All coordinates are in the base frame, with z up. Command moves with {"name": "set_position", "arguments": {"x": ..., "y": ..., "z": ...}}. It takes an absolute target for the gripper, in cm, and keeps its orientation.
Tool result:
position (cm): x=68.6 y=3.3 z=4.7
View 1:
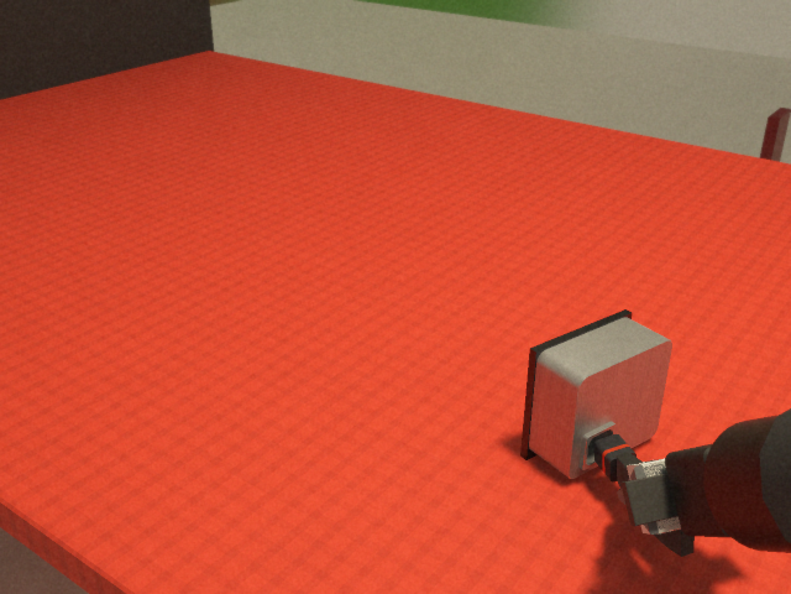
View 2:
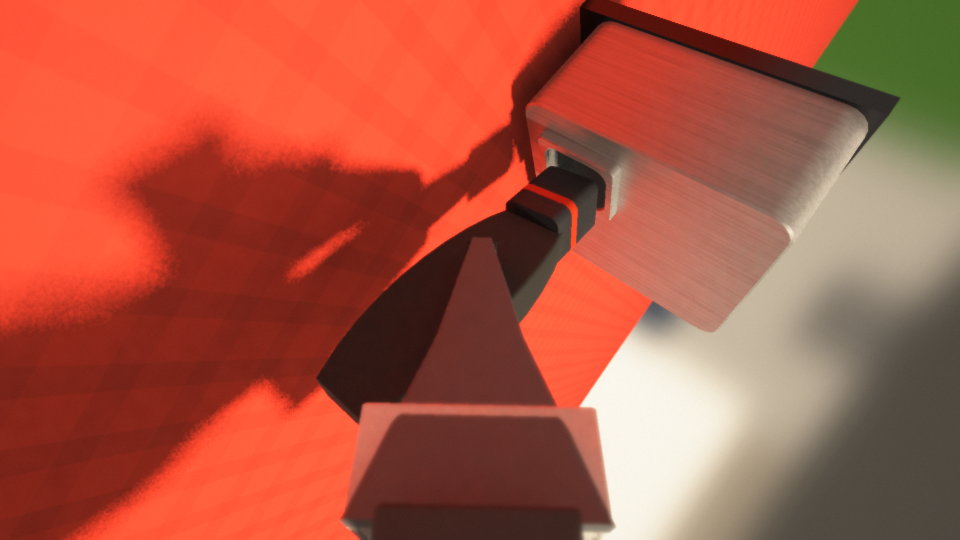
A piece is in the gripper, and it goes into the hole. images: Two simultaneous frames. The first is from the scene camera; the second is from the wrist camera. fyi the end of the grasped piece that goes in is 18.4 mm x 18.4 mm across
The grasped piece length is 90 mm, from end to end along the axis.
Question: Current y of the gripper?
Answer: 3.3
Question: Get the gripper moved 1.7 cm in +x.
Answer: {"name": "set_position", "arguments": {"x": 70.3, "y": 3.3, "z": 4.7}}
